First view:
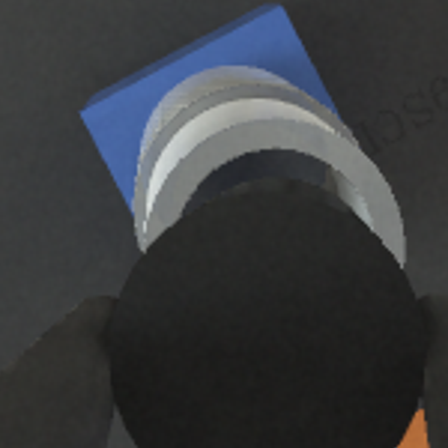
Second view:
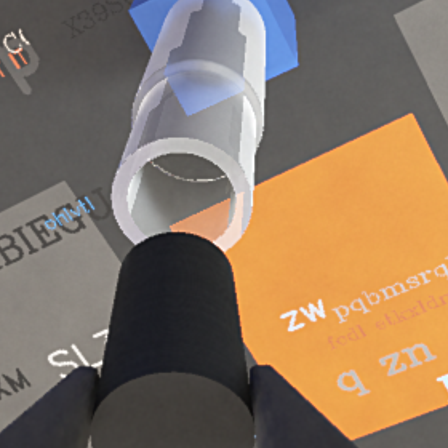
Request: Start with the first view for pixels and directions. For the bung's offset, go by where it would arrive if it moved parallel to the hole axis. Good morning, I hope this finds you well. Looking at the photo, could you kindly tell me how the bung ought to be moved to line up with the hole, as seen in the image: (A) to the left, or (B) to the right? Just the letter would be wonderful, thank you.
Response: B
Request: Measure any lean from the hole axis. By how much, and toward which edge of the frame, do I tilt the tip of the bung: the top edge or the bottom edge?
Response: 2° toward the top edge
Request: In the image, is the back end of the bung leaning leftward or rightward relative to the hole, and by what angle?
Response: Leftward, 5°
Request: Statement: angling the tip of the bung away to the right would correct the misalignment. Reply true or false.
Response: false
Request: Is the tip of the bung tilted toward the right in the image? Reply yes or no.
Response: yes
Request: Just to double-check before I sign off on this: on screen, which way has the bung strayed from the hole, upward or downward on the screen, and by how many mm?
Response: Upward, 0.6 mm
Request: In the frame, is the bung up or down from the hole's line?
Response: It's up from the line in the frame.
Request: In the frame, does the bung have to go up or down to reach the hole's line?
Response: It has to go down in the frame.
